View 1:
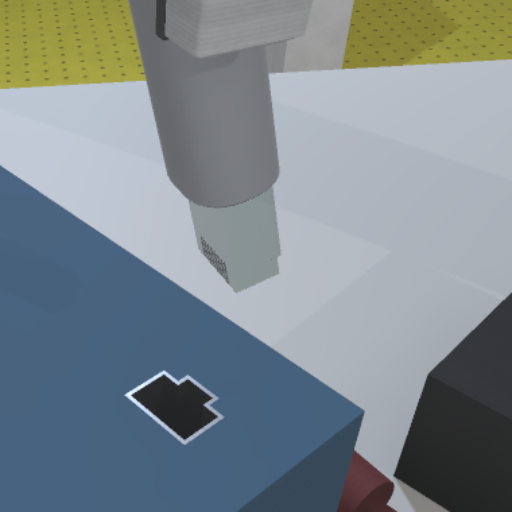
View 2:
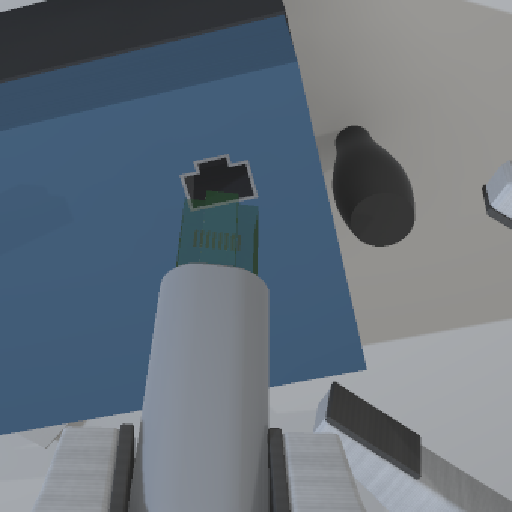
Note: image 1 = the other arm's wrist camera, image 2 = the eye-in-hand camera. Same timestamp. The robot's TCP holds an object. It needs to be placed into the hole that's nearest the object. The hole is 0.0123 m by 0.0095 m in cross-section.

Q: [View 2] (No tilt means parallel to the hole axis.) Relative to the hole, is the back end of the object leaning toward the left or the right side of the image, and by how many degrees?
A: Toward the left side, 4 degrees

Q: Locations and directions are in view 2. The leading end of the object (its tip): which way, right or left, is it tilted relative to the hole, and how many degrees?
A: Right, 4°

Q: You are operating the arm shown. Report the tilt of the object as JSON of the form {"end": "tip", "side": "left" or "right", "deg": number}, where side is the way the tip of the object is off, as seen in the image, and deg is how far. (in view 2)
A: {"end": "tip", "side": "right", "deg": 4}

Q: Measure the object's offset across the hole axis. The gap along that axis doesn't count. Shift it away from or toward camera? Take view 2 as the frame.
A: Away

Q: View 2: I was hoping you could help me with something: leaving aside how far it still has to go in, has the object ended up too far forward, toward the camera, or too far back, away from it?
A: forward

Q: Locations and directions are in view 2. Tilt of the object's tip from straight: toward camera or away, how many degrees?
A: Toward, 12°

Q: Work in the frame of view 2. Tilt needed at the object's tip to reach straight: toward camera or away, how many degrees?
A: Away, 12°

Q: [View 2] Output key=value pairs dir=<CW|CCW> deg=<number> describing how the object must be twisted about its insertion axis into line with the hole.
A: dir=CCW deg=19
